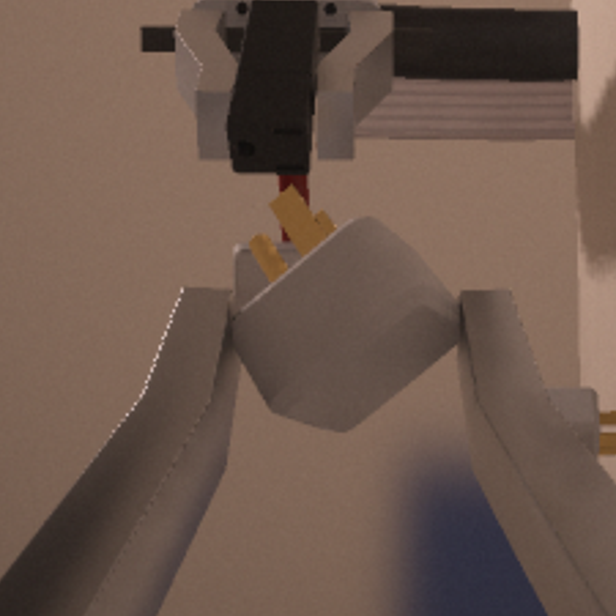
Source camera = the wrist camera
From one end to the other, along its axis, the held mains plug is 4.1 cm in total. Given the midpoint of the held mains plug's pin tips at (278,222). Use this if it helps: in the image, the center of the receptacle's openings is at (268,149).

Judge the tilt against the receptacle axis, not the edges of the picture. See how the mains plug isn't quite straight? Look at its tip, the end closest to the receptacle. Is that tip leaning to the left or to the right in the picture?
Left
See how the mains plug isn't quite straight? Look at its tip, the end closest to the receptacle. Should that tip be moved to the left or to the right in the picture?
Right
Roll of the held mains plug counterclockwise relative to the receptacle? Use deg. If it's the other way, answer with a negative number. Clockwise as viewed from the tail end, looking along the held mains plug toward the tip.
+30.1
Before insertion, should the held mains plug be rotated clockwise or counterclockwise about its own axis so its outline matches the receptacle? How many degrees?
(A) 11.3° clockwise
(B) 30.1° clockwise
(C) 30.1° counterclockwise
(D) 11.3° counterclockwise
B
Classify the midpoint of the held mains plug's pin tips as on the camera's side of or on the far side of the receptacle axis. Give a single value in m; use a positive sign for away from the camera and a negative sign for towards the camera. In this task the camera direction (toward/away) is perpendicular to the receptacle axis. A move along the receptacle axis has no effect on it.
-0.013
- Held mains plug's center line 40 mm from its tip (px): (377,368)
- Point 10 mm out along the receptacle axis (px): (264,179)
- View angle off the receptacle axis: 44.9°
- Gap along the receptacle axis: 0.034 m
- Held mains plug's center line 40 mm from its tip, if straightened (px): (265,388)
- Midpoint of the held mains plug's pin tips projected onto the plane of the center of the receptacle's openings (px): (289,113)
